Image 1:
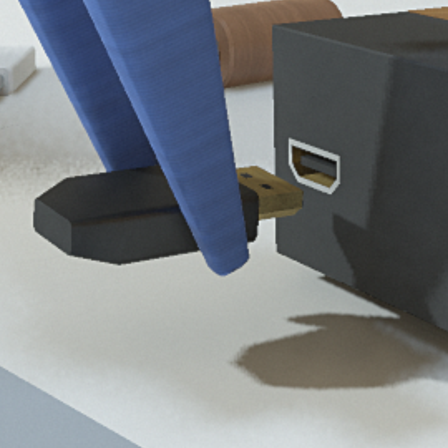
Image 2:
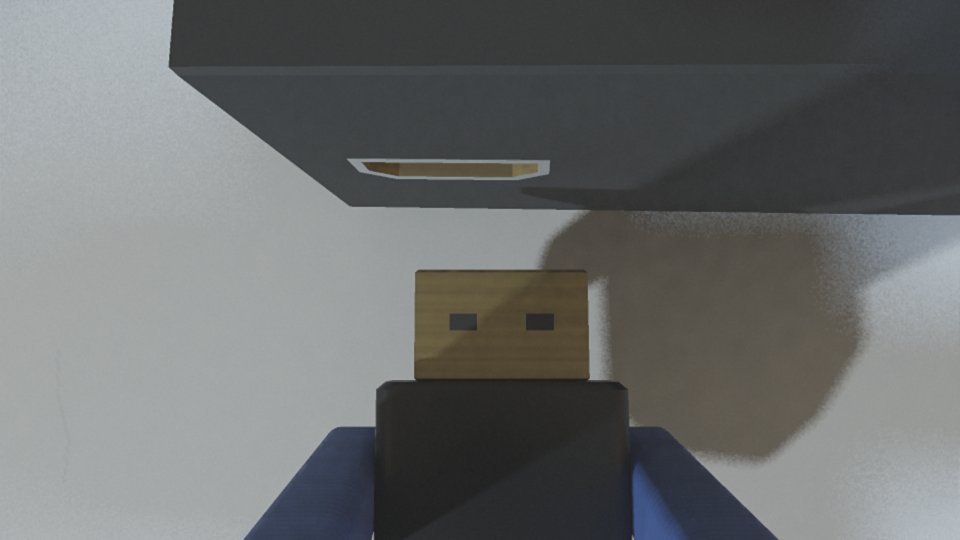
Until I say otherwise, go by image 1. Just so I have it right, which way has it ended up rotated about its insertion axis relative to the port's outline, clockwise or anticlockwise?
Clockwise

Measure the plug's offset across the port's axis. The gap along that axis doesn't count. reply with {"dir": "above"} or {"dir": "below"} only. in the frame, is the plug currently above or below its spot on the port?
{"dir": "below"}

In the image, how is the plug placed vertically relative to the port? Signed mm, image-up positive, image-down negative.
-2.9 mm

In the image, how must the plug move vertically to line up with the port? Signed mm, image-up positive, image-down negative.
+2.9 mm

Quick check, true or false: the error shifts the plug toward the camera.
True

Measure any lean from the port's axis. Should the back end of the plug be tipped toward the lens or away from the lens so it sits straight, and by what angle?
Away from the lens, 2°

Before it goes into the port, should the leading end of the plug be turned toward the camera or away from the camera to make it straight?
toward
